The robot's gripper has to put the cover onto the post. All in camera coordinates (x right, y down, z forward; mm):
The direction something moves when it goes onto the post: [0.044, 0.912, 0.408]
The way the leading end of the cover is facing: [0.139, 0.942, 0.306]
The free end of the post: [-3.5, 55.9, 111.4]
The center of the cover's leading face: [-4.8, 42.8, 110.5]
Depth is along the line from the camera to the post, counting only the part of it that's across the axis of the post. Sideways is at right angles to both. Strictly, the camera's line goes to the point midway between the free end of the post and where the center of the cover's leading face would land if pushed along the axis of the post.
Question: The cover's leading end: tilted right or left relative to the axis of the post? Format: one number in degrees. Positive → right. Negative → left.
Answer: +5

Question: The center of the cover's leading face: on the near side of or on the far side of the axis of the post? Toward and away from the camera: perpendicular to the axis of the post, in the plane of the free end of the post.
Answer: far side

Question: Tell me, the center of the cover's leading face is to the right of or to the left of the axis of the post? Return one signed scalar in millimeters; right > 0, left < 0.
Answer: 0

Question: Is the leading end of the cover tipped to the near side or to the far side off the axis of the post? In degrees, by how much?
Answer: 7° to the near side
